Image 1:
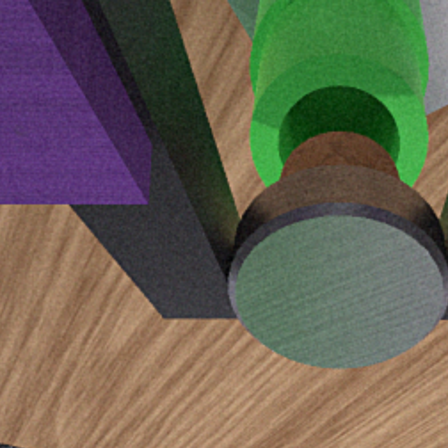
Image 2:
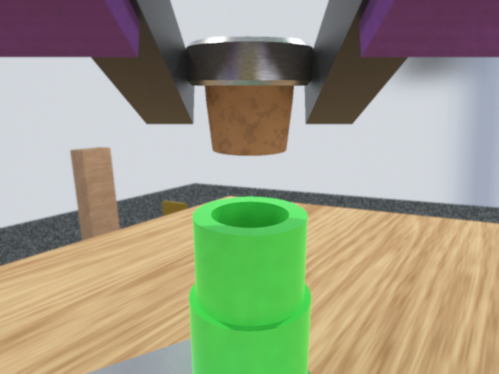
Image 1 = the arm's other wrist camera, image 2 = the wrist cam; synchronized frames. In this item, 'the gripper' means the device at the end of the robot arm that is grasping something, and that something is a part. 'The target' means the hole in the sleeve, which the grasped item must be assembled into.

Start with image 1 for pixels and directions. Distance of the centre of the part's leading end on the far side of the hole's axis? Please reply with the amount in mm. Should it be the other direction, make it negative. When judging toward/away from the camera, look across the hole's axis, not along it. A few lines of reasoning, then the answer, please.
Image 1: leading end at [339, 188], hole at [339, 147]
Image 2: leading end at [249, 149], hole at [250, 213]
Let g be the gap along the axis, d the offset away from image 1's camera, and s the offset to the right in image 1
s ≈ 0.2 mm
In image 1 it looks 5.7 mm out along the axis: 0.52 g + 0.85 d = 5.7
In image 2 it looks 15.8 mm out along the axis: 0.94 g + 0.33 d = 15.8
Solving: g = 18.4 mm, d = -4.6 mm
So: -4.6

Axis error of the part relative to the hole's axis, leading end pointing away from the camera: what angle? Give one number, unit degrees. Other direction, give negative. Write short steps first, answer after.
Leading end at [339, 188]
20 mm back along its center line: [339, 280]
If it were straight, that would be at [339, 280]
The difference has a component of 0.0 px closer to the camera
At about 5.68 px/mm, that's 0.0 / 5.68 = 0.0 mm
Its back end leans asin(0.0 / 20) = 0° that way
So: 0
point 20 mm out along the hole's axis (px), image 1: [338, 221]
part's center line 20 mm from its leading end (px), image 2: [249, 63]
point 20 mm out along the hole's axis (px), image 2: [250, 140]
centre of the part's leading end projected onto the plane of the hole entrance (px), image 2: [249, 219]
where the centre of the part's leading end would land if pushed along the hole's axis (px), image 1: [340, 122]

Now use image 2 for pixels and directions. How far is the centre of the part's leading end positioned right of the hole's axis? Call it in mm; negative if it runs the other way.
-0.2
